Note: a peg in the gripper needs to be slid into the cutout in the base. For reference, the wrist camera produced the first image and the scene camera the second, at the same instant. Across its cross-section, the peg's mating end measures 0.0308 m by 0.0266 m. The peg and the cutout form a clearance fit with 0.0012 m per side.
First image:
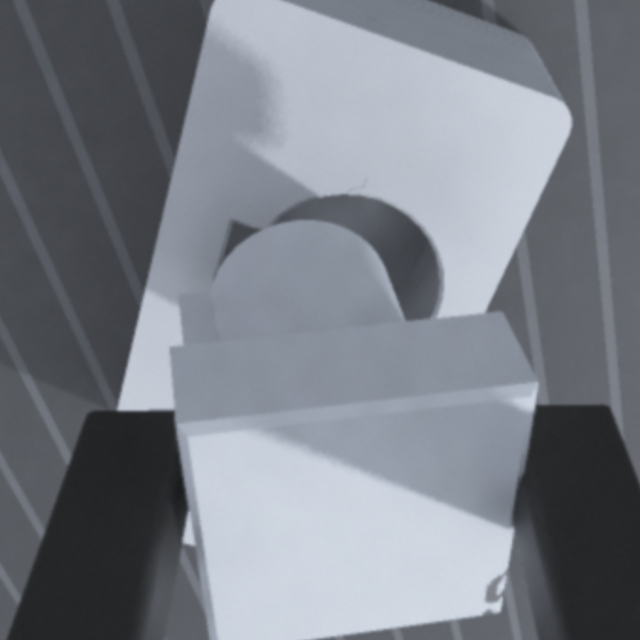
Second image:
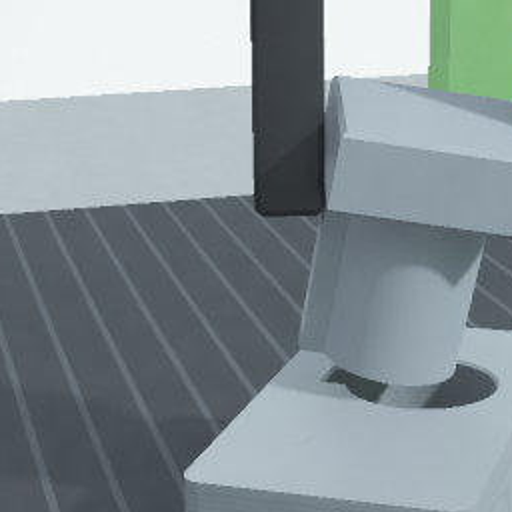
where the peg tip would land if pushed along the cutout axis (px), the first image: [301, 285]
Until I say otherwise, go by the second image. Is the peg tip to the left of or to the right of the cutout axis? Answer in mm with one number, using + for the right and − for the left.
-6.6
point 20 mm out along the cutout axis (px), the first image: [345, 355]
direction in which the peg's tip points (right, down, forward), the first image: [-0.17, -0.68, 0.71]
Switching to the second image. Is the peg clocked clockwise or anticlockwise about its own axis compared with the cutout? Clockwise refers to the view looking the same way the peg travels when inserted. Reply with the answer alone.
anticlockwise
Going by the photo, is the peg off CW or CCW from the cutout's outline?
It's off 19° CCW.
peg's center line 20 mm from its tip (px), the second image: [408, 259]
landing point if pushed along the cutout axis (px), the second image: [387, 381]
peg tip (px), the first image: [300, 302]
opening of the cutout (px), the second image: [421, 381]
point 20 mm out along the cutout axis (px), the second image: [423, 283]
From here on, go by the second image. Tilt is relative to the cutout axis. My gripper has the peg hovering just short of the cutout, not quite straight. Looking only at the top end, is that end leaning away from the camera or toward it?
Toward the camera.
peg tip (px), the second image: [388, 354]
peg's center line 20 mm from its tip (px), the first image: [322, 385]
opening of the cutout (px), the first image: [344, 288]
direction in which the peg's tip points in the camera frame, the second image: [-0.15, 0.86, 0.48]
